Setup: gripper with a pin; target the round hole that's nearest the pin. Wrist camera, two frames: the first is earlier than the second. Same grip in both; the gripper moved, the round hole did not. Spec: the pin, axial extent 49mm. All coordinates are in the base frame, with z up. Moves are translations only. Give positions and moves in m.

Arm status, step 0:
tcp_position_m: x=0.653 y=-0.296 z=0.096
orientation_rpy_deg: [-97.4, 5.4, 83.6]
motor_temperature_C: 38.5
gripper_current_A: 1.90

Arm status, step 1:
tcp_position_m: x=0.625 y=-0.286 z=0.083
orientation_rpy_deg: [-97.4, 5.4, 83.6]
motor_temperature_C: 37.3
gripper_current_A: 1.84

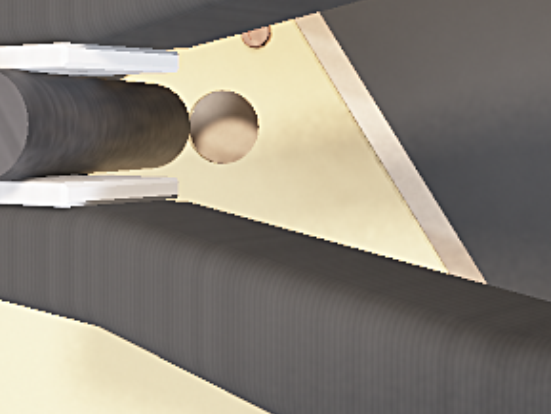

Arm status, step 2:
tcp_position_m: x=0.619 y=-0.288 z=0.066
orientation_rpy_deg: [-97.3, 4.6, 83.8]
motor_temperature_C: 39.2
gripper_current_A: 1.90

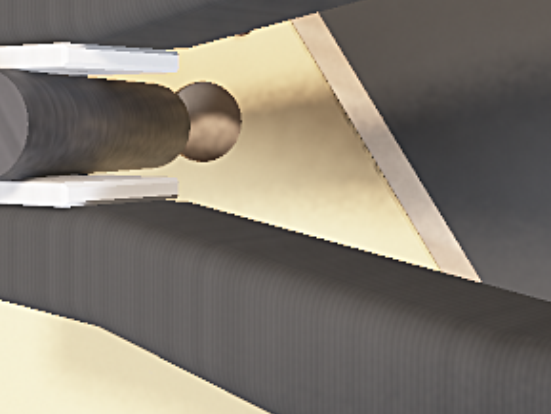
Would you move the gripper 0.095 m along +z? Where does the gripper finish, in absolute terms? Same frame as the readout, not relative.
x=0.619 y=-0.288 z=0.161
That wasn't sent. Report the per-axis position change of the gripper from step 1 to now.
x=-0.006 y=-0.002 z=-0.017
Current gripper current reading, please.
1.90 A
